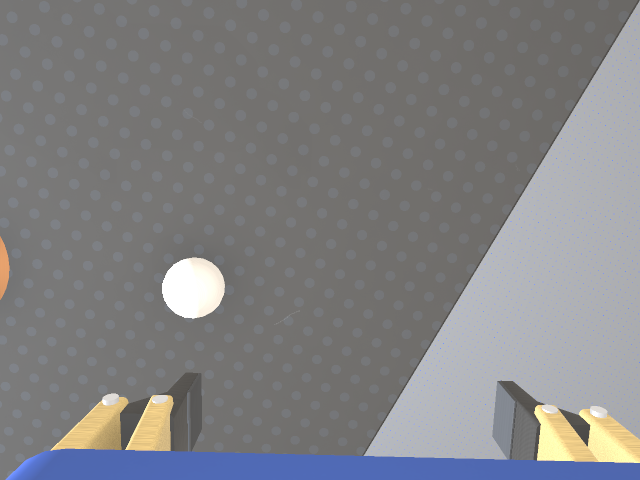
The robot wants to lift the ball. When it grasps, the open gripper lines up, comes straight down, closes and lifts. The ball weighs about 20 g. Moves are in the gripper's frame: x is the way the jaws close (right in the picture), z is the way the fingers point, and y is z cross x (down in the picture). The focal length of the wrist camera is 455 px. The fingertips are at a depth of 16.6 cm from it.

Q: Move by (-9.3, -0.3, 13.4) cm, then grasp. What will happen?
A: It's held firmly, and lifts cleanly.

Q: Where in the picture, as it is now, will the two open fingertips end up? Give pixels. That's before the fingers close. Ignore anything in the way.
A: (111, 291) and (274, 295)

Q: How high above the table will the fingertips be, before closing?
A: 2.3 cm
